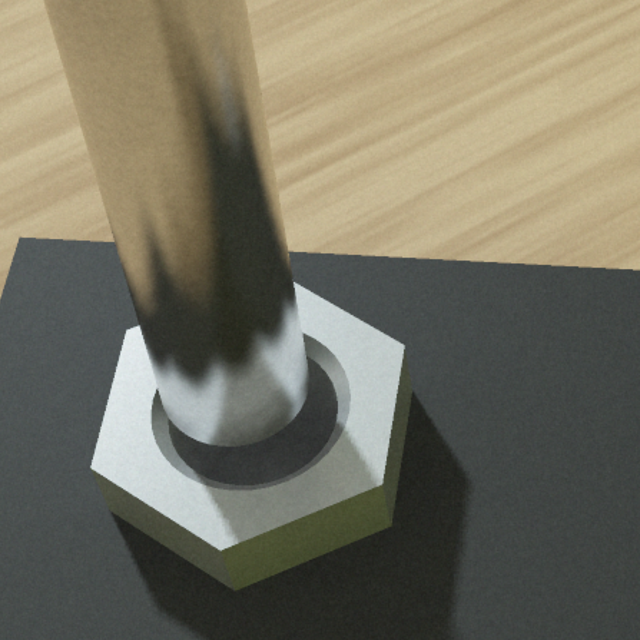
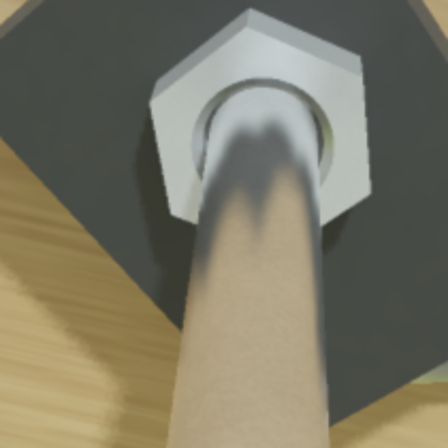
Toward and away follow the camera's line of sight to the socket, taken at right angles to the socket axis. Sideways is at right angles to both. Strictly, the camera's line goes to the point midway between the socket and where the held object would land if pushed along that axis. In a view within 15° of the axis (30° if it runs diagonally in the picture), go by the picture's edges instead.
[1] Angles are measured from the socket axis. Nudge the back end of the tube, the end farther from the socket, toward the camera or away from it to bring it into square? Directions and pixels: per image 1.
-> Away from it
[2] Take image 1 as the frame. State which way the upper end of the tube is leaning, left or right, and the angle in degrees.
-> Right, 2.2 degrees
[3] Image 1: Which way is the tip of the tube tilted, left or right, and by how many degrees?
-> Left, 2.2 degrees
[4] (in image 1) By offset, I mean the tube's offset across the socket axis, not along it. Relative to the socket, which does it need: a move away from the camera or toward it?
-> toward
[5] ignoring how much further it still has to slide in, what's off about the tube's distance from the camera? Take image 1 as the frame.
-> it's too far
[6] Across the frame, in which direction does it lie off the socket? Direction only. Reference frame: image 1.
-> left
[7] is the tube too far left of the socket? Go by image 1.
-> yes
